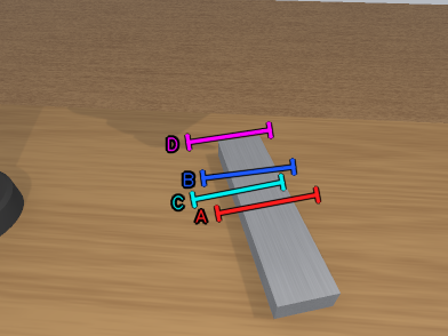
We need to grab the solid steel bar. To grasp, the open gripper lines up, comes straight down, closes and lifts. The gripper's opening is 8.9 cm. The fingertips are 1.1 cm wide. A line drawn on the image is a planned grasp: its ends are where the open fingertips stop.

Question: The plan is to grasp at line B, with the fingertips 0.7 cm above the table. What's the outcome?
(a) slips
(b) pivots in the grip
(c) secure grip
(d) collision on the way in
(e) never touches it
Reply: b
